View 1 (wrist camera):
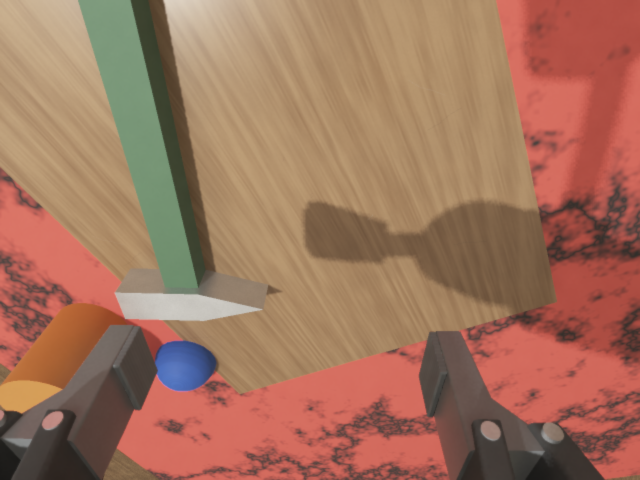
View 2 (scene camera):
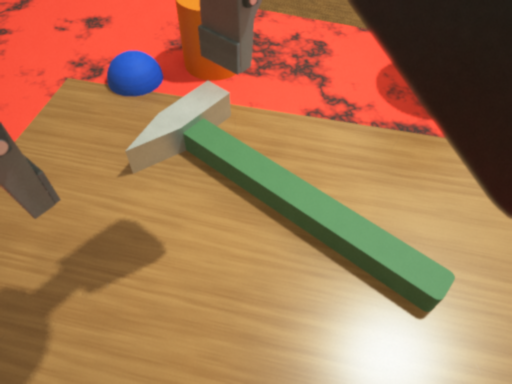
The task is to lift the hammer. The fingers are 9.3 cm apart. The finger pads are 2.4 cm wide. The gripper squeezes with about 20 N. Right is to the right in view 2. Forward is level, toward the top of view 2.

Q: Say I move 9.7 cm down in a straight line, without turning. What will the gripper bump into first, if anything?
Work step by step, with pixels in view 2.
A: Path of the gripper's tip: (142, 116) to (176, 239)
Height above the table: 13.0 cm to 3.2 cm
Nothing is in the way.
Answer: Nothing
